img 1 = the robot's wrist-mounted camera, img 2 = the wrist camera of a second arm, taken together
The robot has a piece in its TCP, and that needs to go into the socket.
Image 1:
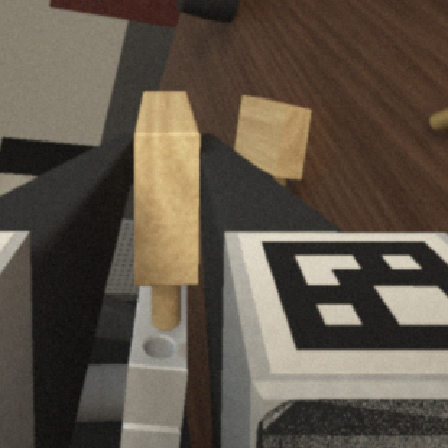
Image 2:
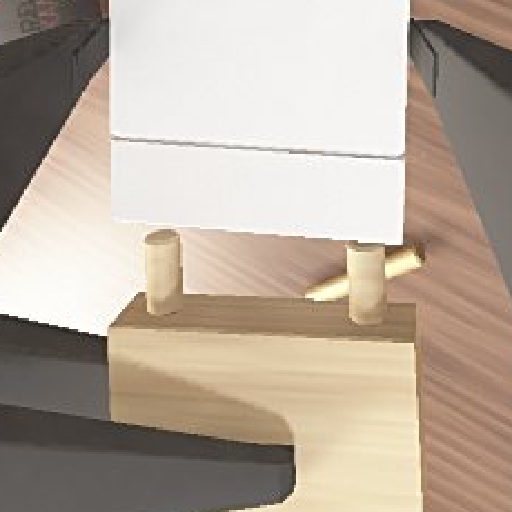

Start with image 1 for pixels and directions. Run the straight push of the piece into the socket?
Not yet. Swing the piece's tail end 5° right and 4° closer to the camera, pivoting on its leading end. Roll it 3° clockwise, as seen from its tail end. Then slide it straight in.

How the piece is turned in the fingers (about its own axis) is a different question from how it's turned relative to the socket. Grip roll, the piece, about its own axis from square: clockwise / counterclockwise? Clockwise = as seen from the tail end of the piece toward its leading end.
counterclockwise

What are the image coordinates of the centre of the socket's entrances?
[163, 295]

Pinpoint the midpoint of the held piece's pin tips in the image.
[165, 281]

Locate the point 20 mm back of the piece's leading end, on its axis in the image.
[165, 205]

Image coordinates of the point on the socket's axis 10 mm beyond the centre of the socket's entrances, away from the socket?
[167, 259]

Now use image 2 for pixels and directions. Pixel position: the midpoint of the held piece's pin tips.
[261, 237]

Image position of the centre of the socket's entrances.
[261, 215]

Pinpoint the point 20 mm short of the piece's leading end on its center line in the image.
[266, 353]

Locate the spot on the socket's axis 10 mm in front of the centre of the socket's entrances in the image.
[260, 270]

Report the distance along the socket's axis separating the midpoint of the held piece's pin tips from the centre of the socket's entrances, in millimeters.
4

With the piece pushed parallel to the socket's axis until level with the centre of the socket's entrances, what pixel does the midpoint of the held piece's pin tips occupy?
[261, 215]

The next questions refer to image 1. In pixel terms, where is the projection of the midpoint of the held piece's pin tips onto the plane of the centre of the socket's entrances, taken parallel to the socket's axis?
[163, 295]
